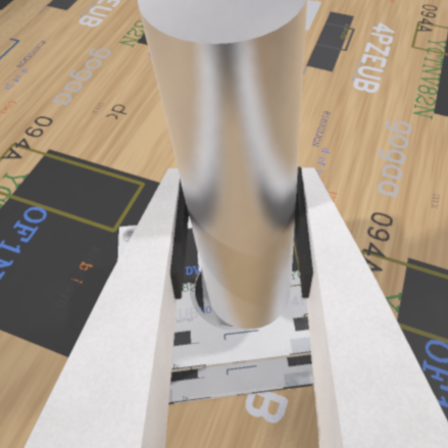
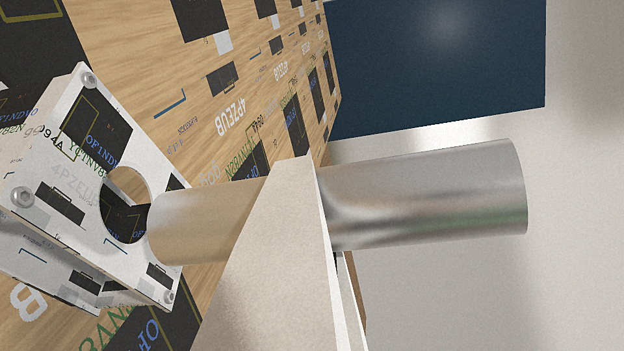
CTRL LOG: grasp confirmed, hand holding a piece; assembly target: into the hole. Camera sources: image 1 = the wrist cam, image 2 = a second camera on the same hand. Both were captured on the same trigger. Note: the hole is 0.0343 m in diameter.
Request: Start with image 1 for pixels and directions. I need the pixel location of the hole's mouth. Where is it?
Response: (234, 286)

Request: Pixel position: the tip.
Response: (249, 288)

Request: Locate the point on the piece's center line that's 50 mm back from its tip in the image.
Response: (243, 219)

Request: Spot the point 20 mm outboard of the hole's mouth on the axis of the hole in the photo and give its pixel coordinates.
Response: (233, 263)

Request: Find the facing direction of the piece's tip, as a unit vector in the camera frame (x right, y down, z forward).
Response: [0.04, 0.63, 0.78]

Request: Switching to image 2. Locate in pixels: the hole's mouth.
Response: (131, 204)

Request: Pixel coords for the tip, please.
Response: (172, 228)

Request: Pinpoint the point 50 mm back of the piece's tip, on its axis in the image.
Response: (284, 214)

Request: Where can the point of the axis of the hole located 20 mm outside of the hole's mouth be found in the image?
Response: (171, 198)

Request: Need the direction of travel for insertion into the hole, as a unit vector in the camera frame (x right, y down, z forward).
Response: [-0.96, 0.14, 0.23]

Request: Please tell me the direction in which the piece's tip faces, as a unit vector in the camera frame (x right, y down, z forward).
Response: [-0.95, 0.14, 0.29]

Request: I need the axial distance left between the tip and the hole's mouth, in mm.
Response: 21.1 mm

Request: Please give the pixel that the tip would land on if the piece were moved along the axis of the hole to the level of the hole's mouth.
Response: (129, 233)

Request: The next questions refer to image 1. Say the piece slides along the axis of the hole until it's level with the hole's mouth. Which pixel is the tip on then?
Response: (248, 312)

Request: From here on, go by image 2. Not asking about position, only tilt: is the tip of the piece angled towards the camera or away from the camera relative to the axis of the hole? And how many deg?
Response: Away, 3°

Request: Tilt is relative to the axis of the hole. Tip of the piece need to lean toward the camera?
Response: Yes

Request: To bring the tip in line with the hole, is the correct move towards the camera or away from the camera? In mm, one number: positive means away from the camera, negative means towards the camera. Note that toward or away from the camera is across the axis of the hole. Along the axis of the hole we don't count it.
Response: 3.4

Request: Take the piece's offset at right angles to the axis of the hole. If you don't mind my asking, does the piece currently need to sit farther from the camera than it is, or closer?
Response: farther

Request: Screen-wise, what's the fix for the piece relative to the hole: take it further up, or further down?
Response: Take it further up on the screen.

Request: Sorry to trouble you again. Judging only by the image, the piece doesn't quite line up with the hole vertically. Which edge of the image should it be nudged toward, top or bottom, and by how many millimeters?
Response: Top, 12.6 mm

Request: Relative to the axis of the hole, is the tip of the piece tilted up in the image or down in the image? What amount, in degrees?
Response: 0°

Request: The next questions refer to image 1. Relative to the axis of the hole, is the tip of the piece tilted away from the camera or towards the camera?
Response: Away

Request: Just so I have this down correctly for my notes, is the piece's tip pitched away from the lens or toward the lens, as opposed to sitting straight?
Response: Away
